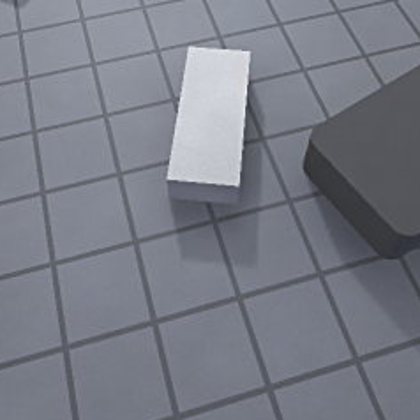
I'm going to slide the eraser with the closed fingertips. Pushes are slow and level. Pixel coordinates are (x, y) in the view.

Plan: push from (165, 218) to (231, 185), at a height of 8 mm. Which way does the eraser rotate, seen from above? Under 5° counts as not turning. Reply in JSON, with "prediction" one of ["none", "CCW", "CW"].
{"prediction": "CCW"}
